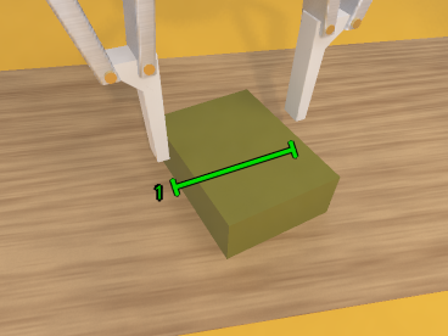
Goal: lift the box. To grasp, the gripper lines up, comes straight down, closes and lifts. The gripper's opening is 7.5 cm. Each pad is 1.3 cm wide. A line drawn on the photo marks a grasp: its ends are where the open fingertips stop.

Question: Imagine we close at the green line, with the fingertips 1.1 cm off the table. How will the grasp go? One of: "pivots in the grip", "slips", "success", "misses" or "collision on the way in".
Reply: success
